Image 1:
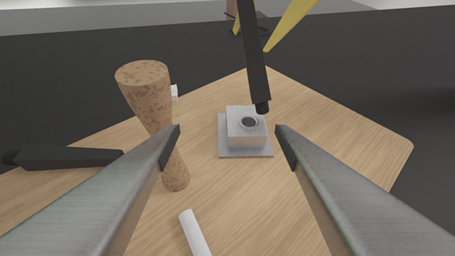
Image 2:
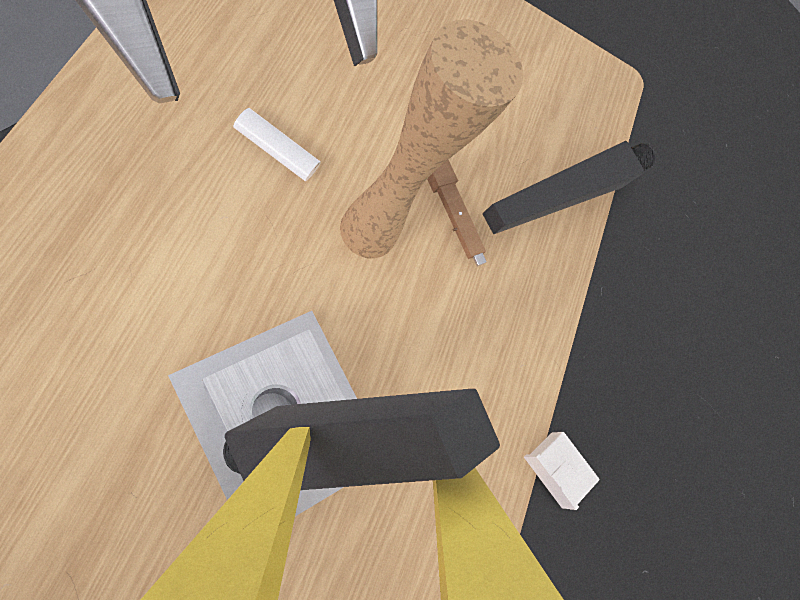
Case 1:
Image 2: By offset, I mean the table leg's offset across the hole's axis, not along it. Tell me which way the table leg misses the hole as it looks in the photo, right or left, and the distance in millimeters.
Left, 10.5 millimeters
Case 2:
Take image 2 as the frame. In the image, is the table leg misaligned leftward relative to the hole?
Yes
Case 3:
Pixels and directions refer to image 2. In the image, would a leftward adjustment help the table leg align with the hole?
No
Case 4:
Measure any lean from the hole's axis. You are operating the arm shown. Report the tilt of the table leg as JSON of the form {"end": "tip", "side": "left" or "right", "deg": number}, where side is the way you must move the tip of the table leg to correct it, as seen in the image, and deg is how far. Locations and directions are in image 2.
{"end": "tip", "side": "right", "deg": 18}
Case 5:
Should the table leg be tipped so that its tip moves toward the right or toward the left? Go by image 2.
Its tip should move toward the right.
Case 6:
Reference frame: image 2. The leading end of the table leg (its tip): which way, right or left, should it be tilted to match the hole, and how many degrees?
Right, 18°
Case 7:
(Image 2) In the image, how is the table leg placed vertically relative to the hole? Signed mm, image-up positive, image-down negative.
-14.7 mm
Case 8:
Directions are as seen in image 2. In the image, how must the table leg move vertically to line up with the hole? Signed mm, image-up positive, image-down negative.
+14.7 mm
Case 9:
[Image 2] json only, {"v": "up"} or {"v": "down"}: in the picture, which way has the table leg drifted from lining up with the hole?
{"v": "down"}
